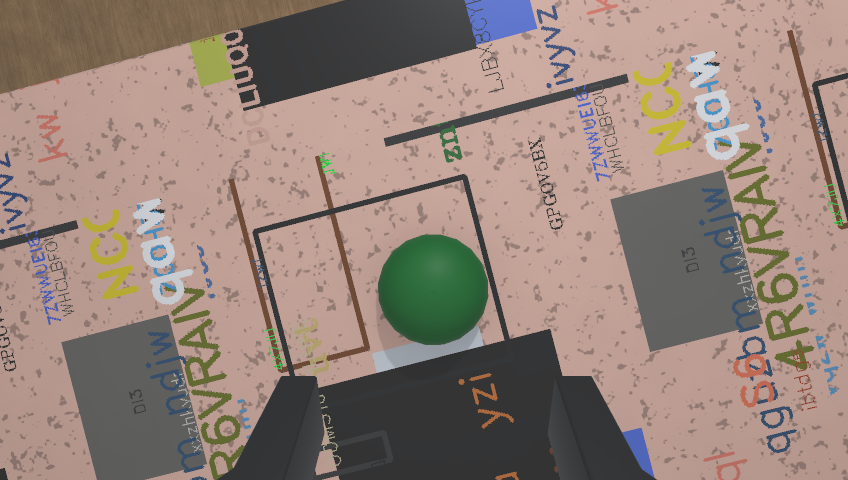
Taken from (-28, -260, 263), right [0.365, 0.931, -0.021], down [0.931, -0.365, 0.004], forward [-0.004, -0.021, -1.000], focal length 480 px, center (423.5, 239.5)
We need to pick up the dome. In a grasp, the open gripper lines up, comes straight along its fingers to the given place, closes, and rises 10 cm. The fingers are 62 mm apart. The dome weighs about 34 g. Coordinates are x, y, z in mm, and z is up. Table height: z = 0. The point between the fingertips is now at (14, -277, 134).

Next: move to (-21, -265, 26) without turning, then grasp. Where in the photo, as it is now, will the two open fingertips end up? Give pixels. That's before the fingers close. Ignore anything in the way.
(367, 254) and (492, 253)

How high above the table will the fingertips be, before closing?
26 mm

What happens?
It slips out of the fingers as they lift.

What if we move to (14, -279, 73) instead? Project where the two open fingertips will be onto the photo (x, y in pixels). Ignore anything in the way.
(352, 354) and (508, 354)

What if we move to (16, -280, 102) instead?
(336, 382) and (520, 382)

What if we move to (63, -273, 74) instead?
(409, 464) and (568, 464)

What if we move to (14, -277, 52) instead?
(364, 340) and (505, 340)

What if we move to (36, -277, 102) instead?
(366, 433) and (551, 433)

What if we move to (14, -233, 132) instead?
(471, 345) and (700, 345)

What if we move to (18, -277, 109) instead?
(343, 388) and (535, 388)

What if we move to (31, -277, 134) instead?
(344, 463) and (573, 464)
